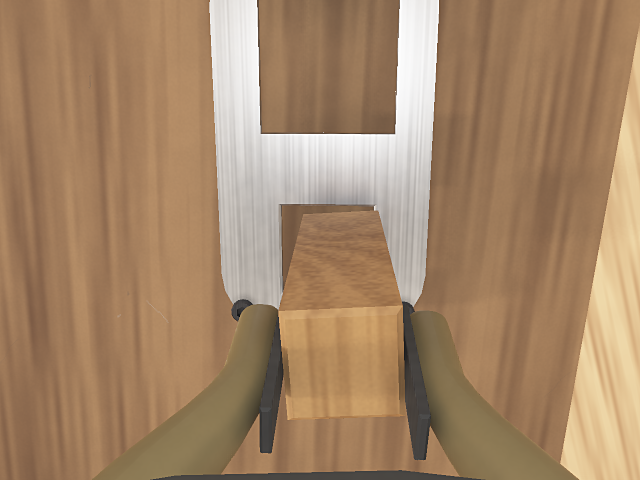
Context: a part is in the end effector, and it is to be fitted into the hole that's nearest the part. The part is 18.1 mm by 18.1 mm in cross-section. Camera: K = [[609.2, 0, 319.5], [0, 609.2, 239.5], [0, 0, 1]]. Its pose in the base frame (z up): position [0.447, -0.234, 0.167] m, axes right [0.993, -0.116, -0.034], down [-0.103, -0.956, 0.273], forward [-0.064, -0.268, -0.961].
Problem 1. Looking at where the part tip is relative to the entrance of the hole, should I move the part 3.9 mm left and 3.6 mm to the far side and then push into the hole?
No. Turn the part 4° clockwise, as seen from its tail end. Then make that move, and slide it straight in.
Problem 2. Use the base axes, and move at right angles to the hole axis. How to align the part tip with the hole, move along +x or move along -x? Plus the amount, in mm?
-x, 4.4 mm
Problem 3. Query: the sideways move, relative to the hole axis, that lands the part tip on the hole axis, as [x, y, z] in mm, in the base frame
[-4.4, -3.0, 0.0]
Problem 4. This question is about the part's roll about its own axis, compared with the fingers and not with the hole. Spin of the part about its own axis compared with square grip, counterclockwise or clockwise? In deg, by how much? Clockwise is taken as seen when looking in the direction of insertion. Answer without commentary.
Counterclockwise, 5°
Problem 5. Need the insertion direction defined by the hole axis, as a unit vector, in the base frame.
[0.00, 0.00, -1.00]
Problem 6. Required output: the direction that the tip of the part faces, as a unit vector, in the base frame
[0.00, 0.00, -1.00]
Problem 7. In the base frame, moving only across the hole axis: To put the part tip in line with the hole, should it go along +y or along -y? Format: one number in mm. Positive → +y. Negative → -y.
-3.0
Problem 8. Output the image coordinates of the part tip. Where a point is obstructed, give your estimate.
(342, 247)
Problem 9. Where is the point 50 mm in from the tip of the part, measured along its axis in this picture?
(343, 331)
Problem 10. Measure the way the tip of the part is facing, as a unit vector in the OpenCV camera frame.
[0.03, -0.27, 0.96]
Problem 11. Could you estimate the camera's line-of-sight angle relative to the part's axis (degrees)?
17°
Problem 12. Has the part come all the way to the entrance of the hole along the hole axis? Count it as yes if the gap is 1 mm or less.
No
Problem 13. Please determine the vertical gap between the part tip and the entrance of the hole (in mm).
8.0 mm
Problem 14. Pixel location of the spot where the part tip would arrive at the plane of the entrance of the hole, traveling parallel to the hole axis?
(342, 238)
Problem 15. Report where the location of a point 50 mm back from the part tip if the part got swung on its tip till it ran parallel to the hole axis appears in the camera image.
(343, 331)
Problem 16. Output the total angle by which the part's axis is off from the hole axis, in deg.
0°
